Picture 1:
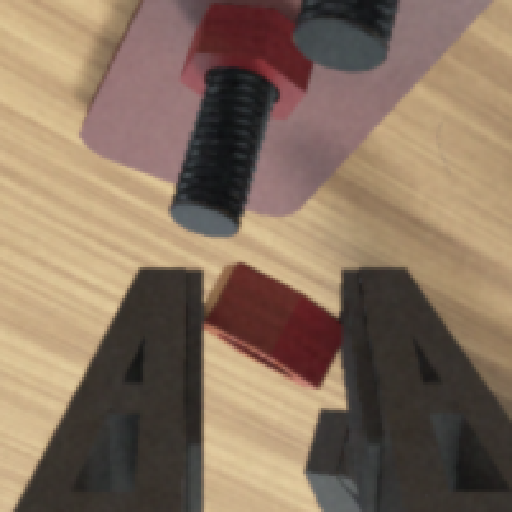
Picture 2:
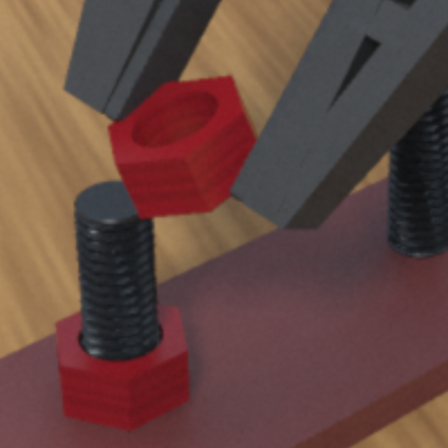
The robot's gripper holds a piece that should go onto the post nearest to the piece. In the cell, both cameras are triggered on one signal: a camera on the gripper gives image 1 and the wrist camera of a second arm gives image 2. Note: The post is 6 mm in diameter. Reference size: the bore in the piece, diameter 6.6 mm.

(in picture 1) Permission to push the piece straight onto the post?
Not yet. Swing the piece's rear end 14° right and 14° to the near side, pivoting on its leading end. Shift the piece 7.5 mm left and 1.3 mm to the far side. Then slide it straight on.
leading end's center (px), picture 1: (287, 293)
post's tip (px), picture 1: (203, 222)
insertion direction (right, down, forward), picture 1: [0.26, -0.79, 0.55]
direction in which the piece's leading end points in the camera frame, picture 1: [0.49, -0.82, 0.30]
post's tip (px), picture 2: (113, 199)
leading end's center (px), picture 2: (200, 175)
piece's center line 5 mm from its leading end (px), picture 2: (174, 119)
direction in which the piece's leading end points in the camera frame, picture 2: [0.32, 0.82, 0.47]
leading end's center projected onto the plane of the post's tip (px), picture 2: (202, 225)
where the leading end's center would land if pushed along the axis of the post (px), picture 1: (299, 242)
